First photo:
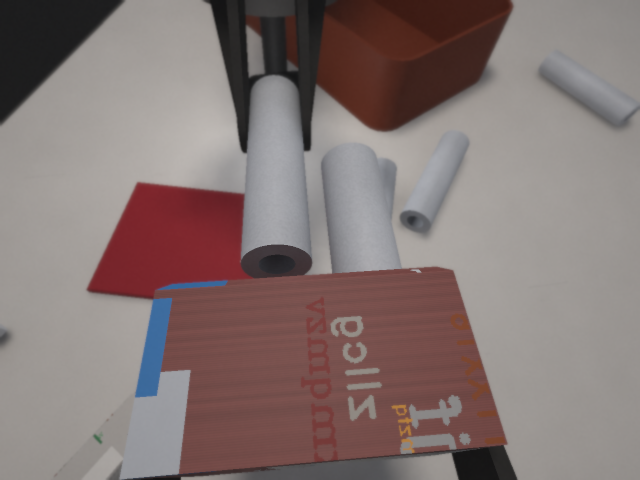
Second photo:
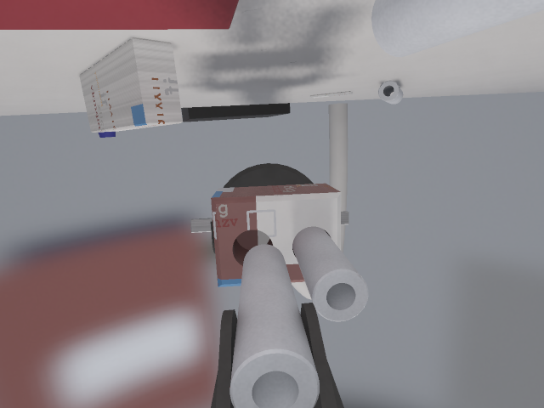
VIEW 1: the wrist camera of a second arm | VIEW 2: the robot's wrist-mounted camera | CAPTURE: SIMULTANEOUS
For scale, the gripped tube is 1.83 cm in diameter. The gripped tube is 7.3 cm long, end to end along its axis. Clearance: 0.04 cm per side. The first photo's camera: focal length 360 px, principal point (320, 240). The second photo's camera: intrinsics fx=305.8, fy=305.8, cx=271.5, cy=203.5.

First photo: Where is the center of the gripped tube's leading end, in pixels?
(276, 264)

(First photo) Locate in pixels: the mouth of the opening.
(259, 309)

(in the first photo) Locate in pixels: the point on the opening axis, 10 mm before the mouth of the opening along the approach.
(260, 273)

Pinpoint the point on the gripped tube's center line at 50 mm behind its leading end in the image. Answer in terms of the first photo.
(275, 138)

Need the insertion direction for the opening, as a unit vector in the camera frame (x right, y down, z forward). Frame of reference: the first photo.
[0.08, 0.84, -0.54]

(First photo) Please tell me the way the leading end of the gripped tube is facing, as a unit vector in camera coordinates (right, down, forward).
[0.08, 0.81, -0.58]

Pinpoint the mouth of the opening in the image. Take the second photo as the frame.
(253, 249)

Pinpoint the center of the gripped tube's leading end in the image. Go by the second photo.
(264, 264)

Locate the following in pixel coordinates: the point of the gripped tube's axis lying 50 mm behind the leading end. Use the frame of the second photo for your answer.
(269, 327)

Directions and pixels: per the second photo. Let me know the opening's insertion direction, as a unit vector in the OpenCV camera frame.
[-0.06, -0.20, 0.98]

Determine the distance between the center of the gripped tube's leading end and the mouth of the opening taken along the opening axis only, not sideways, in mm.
10 mm

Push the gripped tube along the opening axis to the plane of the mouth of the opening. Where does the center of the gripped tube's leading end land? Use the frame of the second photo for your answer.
(263, 255)

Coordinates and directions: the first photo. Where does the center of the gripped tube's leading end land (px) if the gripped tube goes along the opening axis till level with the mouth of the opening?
(277, 302)

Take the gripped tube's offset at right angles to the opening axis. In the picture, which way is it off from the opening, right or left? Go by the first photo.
right

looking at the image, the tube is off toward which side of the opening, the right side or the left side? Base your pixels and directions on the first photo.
the right side

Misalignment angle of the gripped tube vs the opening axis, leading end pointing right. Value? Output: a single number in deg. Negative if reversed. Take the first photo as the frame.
0

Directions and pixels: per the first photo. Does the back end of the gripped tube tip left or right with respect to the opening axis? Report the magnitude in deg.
0 degrees

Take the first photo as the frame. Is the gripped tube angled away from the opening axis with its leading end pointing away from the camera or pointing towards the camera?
towards

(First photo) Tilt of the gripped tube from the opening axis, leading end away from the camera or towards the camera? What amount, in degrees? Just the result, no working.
towards, 2 degrees

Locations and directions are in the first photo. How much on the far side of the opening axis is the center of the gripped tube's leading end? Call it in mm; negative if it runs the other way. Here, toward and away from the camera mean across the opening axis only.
-4

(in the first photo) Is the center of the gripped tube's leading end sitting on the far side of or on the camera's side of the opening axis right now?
camera's side

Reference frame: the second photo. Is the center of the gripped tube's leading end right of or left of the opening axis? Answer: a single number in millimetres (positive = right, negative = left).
+5

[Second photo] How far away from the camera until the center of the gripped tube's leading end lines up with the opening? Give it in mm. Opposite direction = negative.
-3

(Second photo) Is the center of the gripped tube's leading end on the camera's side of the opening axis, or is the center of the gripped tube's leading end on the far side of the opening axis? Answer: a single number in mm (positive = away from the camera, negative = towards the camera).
+3
